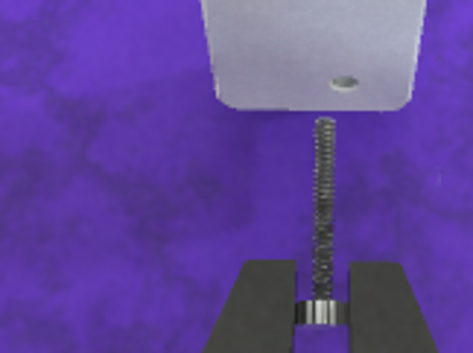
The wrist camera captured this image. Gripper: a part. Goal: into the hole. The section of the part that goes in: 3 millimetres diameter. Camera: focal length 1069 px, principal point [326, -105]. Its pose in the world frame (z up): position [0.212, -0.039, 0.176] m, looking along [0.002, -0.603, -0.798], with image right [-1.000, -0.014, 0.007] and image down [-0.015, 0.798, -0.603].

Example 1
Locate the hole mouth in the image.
[344, 84]
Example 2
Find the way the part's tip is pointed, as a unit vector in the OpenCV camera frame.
[0.02, -0.89, 0.45]
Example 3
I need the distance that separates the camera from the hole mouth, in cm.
15.7 cm
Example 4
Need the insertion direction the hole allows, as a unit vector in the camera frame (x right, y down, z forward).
[0.01, -0.80, 0.60]
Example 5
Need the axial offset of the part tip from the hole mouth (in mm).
8.4 mm
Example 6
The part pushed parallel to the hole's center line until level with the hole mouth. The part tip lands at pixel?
[326, 65]
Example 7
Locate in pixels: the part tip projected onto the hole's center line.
[344, 138]
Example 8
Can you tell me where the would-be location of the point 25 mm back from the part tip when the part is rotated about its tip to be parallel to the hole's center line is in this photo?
[322, 311]
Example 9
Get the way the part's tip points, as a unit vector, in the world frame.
[0.00, -0.98, 0.18]
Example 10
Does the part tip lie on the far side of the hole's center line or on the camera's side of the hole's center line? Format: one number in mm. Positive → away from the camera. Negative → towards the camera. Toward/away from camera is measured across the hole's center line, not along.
-5.8
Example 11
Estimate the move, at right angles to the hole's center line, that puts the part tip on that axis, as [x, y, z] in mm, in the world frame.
[-2.8, 0.0, -5.7]
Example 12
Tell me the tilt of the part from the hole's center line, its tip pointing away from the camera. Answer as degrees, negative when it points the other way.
-10
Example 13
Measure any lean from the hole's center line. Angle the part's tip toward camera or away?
away
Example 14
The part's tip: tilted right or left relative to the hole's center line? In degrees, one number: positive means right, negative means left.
0
